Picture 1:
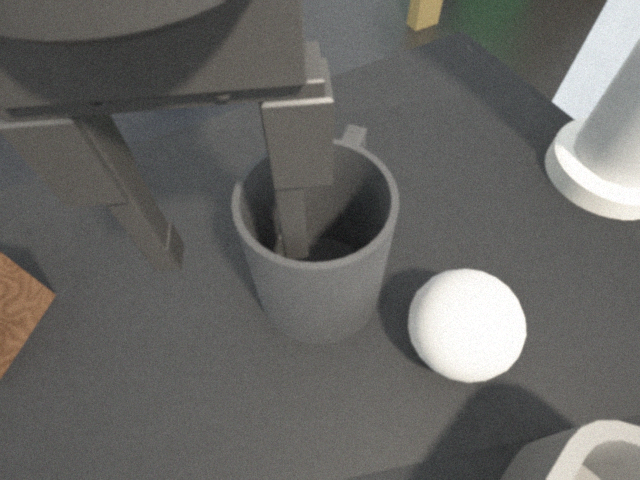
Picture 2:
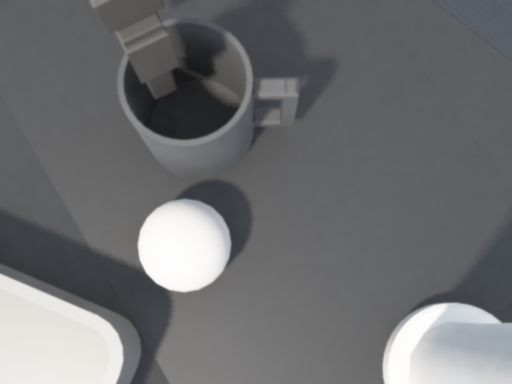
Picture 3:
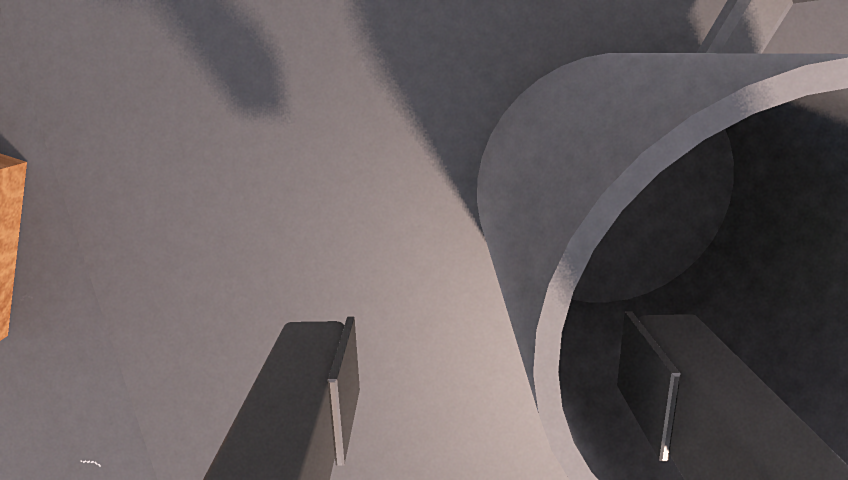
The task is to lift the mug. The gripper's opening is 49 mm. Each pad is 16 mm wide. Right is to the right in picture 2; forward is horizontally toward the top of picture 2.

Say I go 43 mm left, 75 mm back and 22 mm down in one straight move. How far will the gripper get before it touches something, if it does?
About 18 mm
